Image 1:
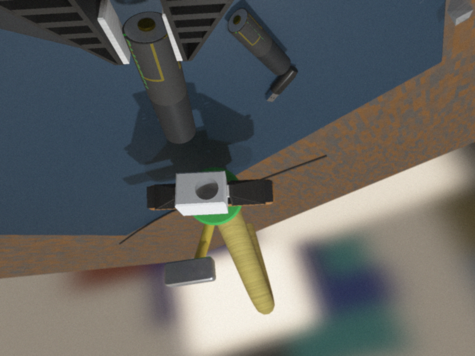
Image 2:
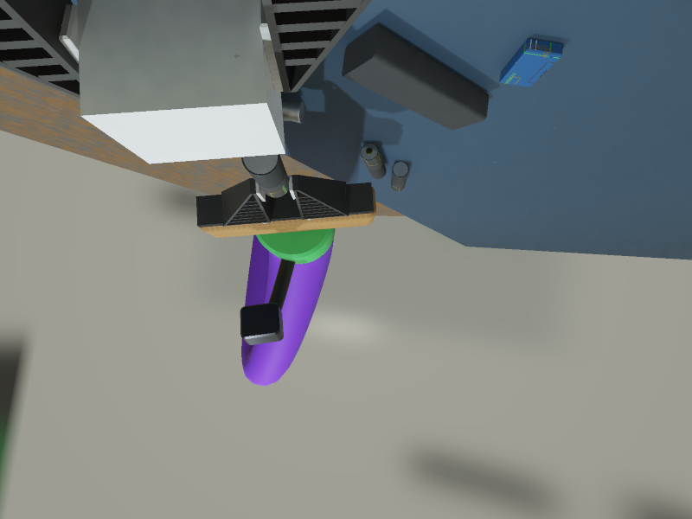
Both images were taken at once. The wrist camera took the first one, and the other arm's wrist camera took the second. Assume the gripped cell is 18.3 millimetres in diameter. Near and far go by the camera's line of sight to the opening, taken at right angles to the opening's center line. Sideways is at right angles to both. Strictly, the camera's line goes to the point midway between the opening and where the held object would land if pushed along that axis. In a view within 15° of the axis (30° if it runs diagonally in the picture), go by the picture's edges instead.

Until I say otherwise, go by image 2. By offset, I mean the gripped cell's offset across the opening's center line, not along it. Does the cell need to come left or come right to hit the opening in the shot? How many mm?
Left, 11 mm
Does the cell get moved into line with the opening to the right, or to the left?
left
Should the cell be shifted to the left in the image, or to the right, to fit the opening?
It should be shifted to the left.
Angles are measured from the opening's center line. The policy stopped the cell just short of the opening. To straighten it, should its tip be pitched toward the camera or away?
Its tip should be pitched away from the camera.
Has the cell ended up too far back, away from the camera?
Yes
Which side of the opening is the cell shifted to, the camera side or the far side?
The far side, 8 mm.
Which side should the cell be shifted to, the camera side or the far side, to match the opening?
The camera side, 8 mm.
